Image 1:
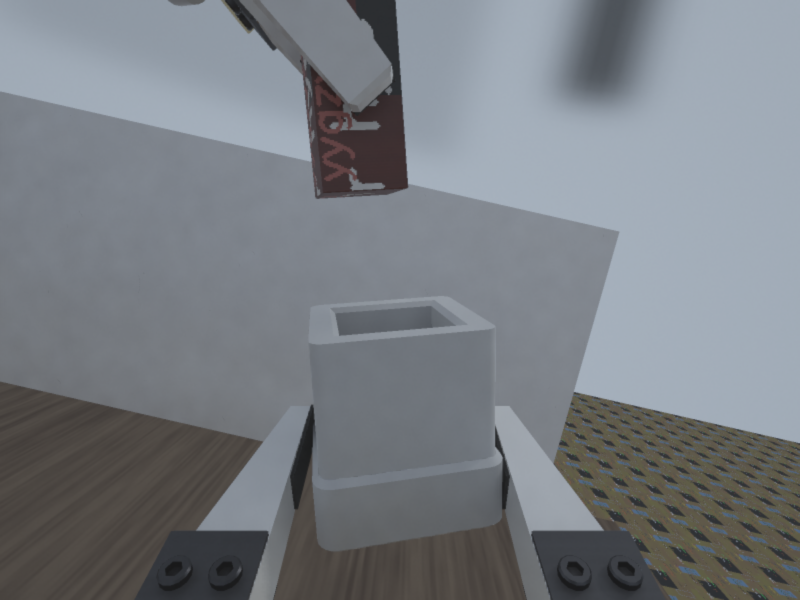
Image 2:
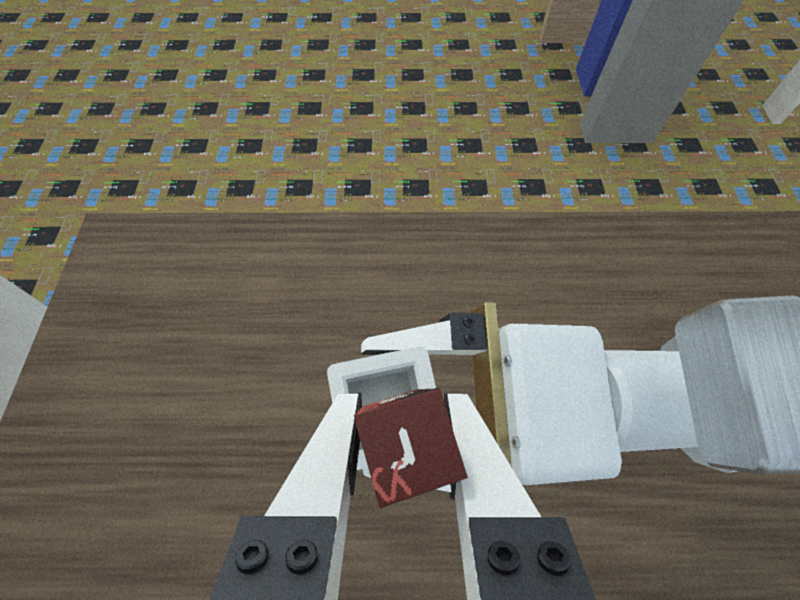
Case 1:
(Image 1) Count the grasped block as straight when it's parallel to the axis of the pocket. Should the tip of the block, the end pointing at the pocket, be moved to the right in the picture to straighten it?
No
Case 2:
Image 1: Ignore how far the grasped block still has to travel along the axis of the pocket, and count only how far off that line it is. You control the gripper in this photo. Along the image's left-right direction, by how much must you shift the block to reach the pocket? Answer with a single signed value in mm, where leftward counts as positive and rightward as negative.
-5.9 mm
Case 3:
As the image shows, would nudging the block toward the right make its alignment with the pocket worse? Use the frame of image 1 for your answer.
No
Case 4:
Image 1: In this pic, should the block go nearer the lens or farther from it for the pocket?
Farther
